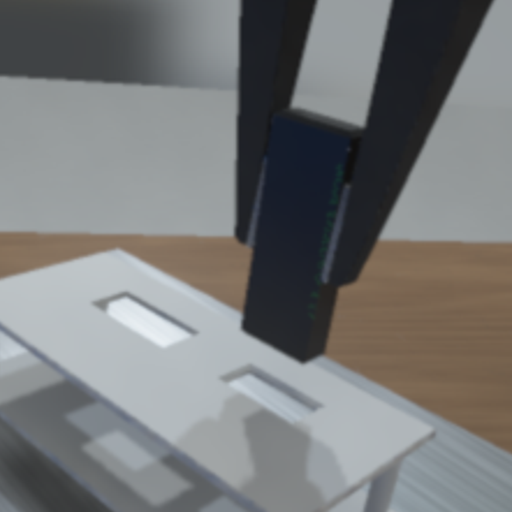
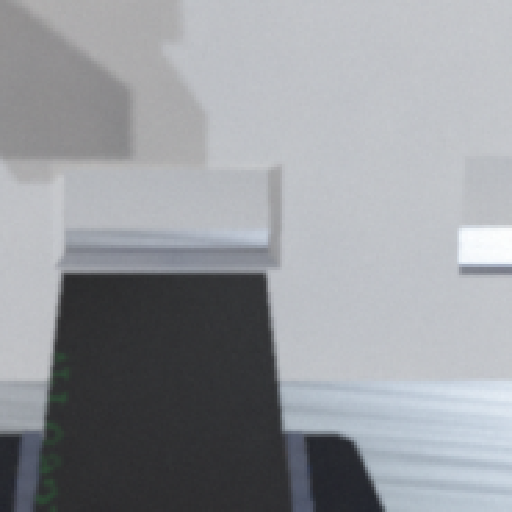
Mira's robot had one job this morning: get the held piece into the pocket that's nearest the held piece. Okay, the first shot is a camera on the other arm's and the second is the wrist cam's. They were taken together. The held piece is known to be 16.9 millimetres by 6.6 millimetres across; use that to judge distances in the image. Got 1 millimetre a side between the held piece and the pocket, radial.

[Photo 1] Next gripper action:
It's lined up and straight, so push it straight in.
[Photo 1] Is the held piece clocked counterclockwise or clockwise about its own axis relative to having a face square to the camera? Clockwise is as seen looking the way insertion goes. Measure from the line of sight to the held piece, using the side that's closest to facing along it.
Clockwise
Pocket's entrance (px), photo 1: (270, 391)
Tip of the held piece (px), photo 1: (280, 345)
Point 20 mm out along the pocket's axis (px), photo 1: (286, 306)
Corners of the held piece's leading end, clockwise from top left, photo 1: (246, 334), (260, 328), (316, 358), (302, 364)
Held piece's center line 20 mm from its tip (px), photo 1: (297, 255)
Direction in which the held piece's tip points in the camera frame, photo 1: [-0.10, 0.87, 0.48]
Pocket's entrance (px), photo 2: (167, 216)
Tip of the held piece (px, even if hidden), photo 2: (164, 298)
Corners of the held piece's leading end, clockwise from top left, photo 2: (74, 273), (254, 274), (253, 323), (75, 323)
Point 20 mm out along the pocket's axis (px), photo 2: (167, 370)
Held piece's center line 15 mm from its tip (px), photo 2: (163, 431)
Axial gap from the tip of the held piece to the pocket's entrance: 11.1 mm
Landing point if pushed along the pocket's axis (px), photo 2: (164, 219)
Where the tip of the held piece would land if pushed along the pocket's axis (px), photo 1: (272, 391)
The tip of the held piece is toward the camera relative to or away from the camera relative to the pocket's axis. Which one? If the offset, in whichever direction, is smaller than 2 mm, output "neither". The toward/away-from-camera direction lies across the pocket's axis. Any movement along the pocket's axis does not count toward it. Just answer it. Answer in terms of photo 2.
neither
